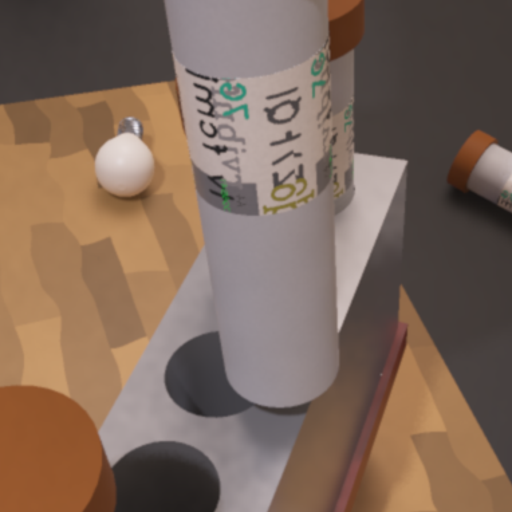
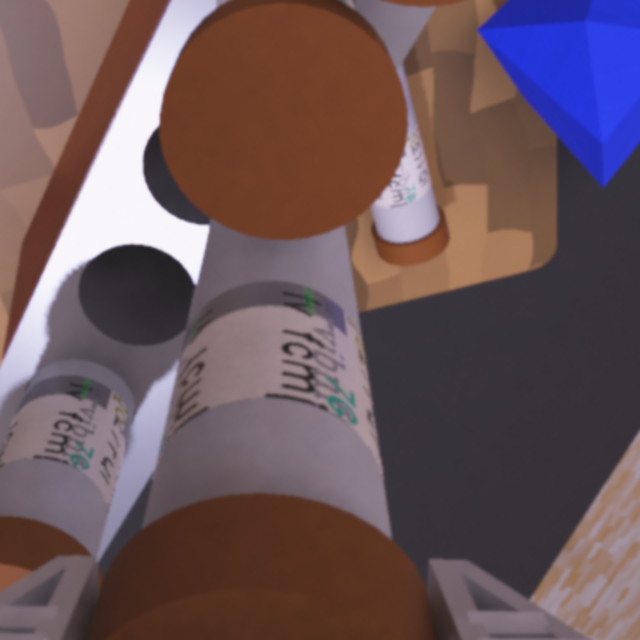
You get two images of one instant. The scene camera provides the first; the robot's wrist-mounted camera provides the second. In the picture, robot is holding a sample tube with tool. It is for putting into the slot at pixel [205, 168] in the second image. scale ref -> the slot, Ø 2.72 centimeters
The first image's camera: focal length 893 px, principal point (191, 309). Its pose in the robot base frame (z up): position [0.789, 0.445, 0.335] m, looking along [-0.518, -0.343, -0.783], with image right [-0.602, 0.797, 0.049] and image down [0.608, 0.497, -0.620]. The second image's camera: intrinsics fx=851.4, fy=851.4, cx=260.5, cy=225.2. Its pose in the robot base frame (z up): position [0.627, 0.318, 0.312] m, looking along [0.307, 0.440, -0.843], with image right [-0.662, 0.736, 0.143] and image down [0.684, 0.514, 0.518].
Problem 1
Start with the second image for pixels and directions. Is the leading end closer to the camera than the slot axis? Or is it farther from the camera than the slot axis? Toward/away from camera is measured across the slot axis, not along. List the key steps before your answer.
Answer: The second image: leading end at (277, 214), slot at (205, 168)
The first image: leading end at (282, 365), slot at (218, 372)
Let g be the gap along the axis, d the offset away from the second image's camera, and s the offset to the right in the second image
s ≈ 15.9 mm
In the second image it looks 5.8 mm out along the axis: 0.39 g + 0.91 d - 0.1 s = 5.8
In the first image it looks -1.0 mm out along the axis: 0.63 g - 0.77 d - 0.13 s = -1.0
Solving: g = 7.6 mm, d = 4.9 mm
Final answer: farther
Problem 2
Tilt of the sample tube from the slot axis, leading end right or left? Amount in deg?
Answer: 0°
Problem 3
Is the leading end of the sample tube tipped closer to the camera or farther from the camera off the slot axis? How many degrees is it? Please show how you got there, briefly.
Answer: Leading end at (277, 214)
50 mm back along its center line: (273, 342)
If it were straight, that would be at (272, 356)
The difference has a component of 14.2 px closer to the camera
At about 5.51 px/mm, that's 14.2 / 5.51 = 2.6 mm
Its back end leans asin(2.6 / 50) = 3° that way, so its leading end points farther from the camera
Final answer: farther, 3°
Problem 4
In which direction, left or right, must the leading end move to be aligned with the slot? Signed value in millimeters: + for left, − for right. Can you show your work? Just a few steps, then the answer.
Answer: Leading end at (277, 214), slot at (205, 168)
Gap along the axis ≈ 7.5 mm
Pushed straight in, it lands at (277, 199)
Its miss has a component of 75.4 px right
Scale that way ≈ 4.74 px/mm
Offset = 75.4 / 4.74 = 15.9 mm
Final answer: 15.9
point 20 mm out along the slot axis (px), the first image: (209, 318)
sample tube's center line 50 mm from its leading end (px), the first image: (265, 195)
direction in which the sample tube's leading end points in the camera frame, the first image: [0.14, 0.71, 0.69]
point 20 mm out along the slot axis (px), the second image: (196, 209)
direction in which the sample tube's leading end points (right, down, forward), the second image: [0.03, -0.40, 0.92]
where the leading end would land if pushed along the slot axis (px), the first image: (283, 385)
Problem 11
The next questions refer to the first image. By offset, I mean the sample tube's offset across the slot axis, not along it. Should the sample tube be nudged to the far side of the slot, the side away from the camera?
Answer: Yes
